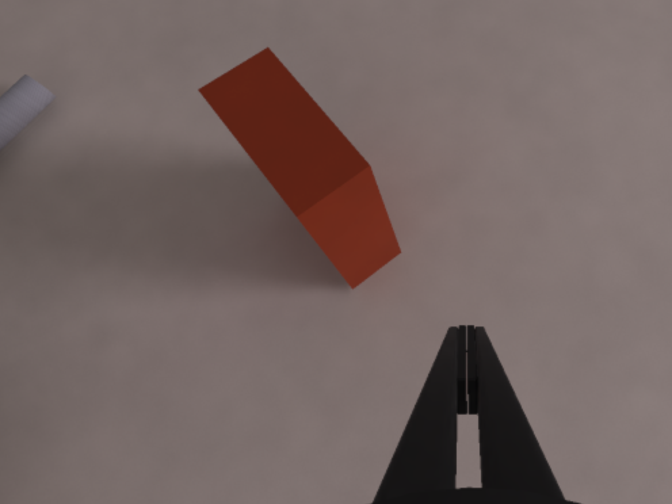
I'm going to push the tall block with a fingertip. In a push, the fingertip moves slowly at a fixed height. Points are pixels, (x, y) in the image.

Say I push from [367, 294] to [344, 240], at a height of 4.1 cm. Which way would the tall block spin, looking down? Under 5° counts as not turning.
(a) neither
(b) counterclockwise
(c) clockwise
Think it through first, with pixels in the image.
In the image, it goes mostly up.
The center of mass is at [316, 184].
The push's line passes through the center of mass.
Pushing up, through the center of mass, slides it with almost no turn.
Answer: a
